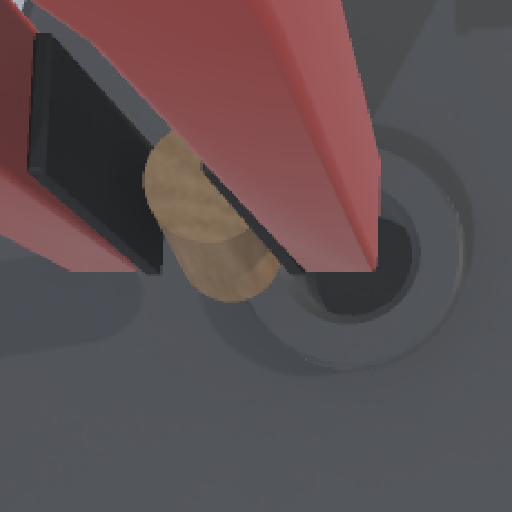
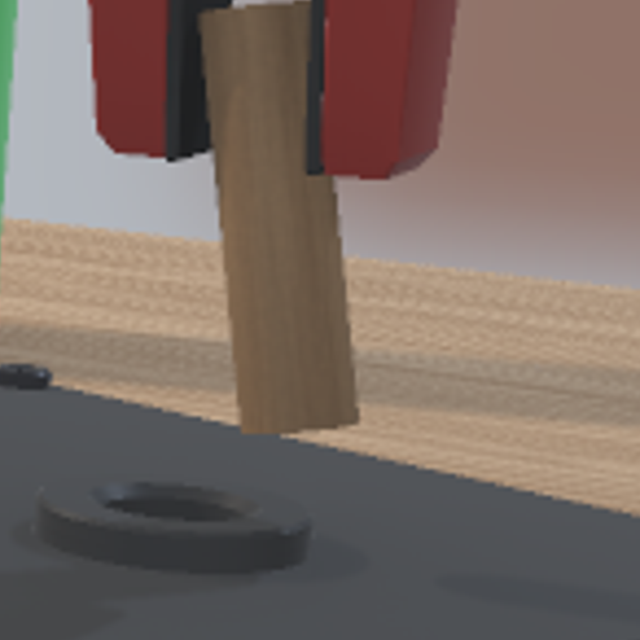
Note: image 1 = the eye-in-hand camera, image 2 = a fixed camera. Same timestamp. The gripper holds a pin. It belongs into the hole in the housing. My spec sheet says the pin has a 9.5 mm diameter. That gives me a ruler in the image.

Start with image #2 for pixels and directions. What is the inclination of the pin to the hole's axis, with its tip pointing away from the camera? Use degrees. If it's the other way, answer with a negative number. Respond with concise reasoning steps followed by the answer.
If it were straight, the pin would be seen about 80° from end-on
It's seen about 85° from end-on
Its back end leans 85 - 80 = 5° away from the camera, so its tip points towards the camera
=> -5
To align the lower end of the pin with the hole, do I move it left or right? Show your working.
Tip at (300, 427), hole at (174, 501)
Gap along the axis ≈ 7.4 mm
Pushed straight in, it lands at (292, 519)
Its miss has a component of 119.2 px right
Scale that way ≈ 12.48 px/mm
Offset = 119.2 / 12.48 = 9.6 mm
=> left
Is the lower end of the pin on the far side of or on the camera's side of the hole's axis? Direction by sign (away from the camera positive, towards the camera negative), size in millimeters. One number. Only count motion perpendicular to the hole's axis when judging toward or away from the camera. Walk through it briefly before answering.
Image #2: tip at (300, 427), hole at (174, 501)
Image #1: tip at (230, 252), hole at (348, 253)
Let g be the gap along the axis, d the offset away from image #2's camera, and s the offset to the right in image #2
s ≈ 9.6 mm
In image #2 it looks 6.7 mm out along the axis: 0.98 g + 0.2 d = 6.7
In image #1 it looks 8.2 mm out along the axis: 0.24 g - 0.88 d + 0.42 s = 8.2
Solving: g = 7.4 mm, d = -2.7 mm
=> -2.7
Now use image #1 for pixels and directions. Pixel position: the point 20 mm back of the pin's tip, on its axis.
(217, 214)
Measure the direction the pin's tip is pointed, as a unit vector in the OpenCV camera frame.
[-0.19, 0.06, 0.98]
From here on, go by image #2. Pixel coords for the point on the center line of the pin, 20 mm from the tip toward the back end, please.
(274, 177)
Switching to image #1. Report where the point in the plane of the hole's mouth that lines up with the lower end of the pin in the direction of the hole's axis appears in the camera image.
(249, 264)
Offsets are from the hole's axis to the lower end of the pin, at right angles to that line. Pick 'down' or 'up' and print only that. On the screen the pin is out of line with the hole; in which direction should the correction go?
up
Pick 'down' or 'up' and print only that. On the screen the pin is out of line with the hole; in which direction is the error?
down
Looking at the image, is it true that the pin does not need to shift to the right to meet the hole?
No
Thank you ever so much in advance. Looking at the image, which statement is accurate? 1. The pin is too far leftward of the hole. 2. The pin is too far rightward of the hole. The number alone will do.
1
